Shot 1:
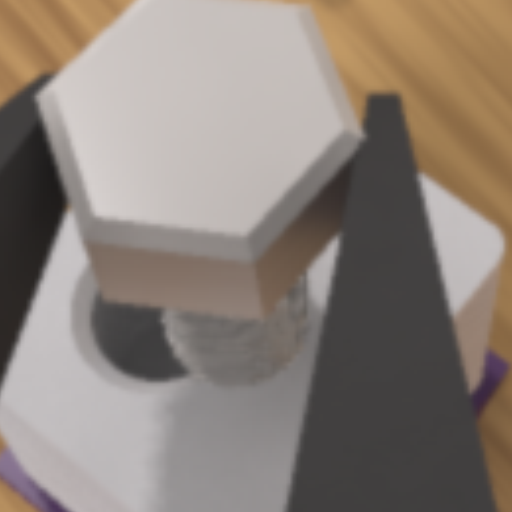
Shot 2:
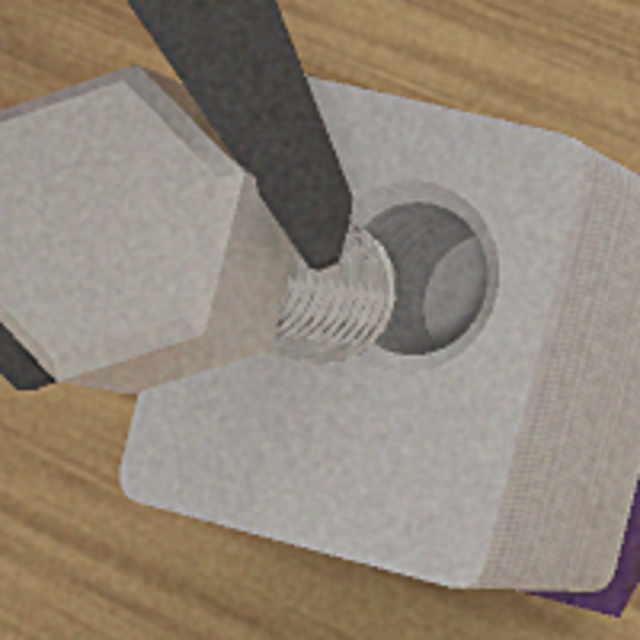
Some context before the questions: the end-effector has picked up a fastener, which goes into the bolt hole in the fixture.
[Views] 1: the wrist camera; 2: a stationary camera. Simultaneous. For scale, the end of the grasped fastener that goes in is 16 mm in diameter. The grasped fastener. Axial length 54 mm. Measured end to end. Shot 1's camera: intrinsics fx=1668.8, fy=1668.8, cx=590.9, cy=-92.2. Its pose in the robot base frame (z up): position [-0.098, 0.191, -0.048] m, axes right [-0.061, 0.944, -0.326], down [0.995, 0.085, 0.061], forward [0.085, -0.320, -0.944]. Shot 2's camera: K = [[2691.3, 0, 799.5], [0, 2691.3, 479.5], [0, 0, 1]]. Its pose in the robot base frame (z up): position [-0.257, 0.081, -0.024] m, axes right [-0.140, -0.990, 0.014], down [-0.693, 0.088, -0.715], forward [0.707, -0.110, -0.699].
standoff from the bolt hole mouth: 0 mm
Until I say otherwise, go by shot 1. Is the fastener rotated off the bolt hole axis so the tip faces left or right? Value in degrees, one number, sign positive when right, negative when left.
0
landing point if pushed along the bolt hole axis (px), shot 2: (329, 292)
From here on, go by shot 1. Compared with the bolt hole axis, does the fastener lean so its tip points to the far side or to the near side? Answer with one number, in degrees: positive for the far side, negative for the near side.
0
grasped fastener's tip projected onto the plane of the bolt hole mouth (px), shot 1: (240, 322)
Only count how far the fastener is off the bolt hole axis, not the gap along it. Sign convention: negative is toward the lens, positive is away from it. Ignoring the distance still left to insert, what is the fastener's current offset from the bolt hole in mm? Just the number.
-5
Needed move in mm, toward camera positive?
-5 mm
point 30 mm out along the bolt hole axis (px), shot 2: (293, 237)
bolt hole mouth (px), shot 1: (163, 304)
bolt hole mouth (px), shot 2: (408, 276)
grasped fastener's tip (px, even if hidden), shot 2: (329, 292)
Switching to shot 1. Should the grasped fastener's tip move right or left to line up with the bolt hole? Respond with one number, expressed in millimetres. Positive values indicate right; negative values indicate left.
-8
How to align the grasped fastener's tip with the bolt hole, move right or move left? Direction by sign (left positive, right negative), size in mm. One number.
+8
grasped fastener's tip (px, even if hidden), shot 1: (240, 322)
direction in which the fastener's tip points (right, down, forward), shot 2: [0.22, 0.05, 0.97]
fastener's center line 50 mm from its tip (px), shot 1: (203, 128)
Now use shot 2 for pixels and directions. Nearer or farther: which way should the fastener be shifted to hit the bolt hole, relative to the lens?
Nearer
